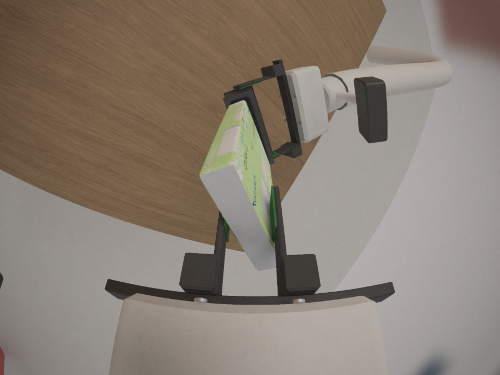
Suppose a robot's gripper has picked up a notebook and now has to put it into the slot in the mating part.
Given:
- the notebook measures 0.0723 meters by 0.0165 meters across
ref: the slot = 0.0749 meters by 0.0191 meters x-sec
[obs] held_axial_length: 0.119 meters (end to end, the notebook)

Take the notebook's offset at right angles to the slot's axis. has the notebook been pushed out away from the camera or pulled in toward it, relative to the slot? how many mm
pulled in toward the camera, 2 mm
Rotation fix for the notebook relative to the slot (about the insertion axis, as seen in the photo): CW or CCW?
CW
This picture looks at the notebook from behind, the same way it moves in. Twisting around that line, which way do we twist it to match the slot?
Clockwise.
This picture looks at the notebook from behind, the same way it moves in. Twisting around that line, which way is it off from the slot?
Counterclockwise.
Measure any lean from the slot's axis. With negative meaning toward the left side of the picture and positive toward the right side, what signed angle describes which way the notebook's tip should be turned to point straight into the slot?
-2°
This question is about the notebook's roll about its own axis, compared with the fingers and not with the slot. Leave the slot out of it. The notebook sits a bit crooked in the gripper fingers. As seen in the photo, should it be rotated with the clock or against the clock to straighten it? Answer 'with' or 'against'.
with
